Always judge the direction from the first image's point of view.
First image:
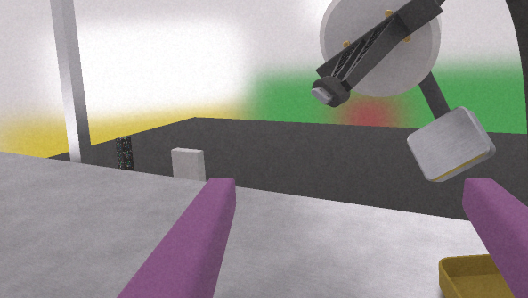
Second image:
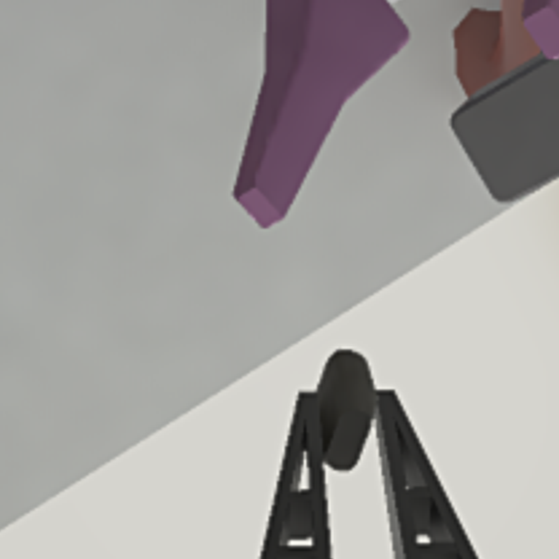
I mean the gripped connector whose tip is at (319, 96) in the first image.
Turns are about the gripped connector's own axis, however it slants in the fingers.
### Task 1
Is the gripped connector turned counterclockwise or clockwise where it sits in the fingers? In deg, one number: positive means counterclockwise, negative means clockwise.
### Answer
19

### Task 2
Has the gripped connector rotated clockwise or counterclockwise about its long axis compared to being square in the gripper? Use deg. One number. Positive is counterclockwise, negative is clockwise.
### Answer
19
